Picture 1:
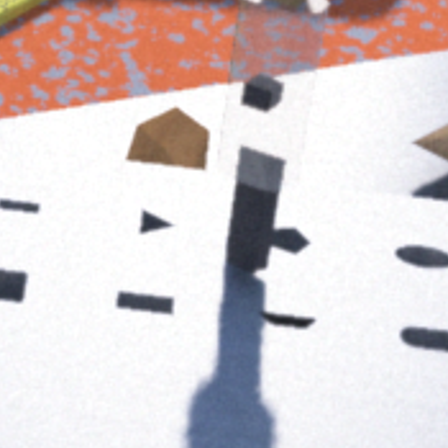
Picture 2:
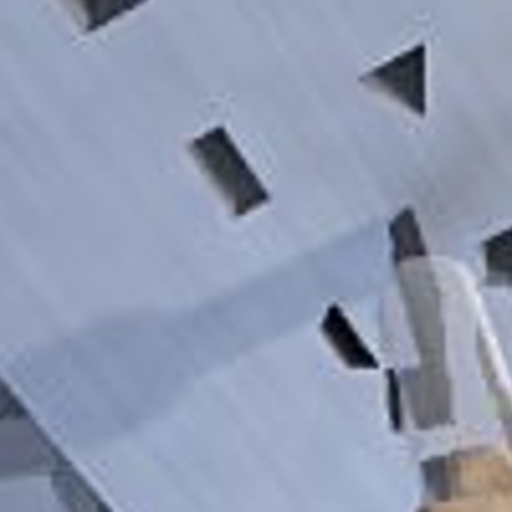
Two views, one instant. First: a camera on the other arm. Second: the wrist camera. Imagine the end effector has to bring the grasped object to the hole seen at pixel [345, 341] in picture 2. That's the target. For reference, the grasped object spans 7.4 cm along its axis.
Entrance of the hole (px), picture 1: (288,321)
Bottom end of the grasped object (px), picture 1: (242,264)
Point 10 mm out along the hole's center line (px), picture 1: (299,269)
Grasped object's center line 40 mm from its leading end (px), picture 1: (281,18)
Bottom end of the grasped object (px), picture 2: (402,243)
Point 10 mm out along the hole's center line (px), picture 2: (342,399)
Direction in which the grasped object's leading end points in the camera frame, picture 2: [-0.13, -0.58, 0.80]
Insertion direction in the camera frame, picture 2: [0.02, -0.66, 0.75]
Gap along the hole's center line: 0.6 mm
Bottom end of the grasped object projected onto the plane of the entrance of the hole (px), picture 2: (402,239)
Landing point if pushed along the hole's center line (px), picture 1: (242,267)

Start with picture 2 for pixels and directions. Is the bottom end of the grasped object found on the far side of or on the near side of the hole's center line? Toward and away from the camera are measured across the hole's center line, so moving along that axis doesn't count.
Near side

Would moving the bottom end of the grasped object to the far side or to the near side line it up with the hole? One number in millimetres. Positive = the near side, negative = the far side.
-11.5

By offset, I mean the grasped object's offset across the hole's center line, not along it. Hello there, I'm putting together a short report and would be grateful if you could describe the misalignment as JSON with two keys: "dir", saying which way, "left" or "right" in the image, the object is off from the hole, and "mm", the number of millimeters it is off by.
{"dir": "right", "mm": 5.1}

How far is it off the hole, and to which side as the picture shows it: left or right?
5.1 mm to the right

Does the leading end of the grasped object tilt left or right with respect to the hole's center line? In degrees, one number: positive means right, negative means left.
-8

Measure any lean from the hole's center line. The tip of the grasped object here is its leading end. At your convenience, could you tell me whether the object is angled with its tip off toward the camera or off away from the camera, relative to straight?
Away

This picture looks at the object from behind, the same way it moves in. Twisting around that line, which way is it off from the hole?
Clockwise.

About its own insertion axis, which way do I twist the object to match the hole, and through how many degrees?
Counterclockwise, through 27 degrees.
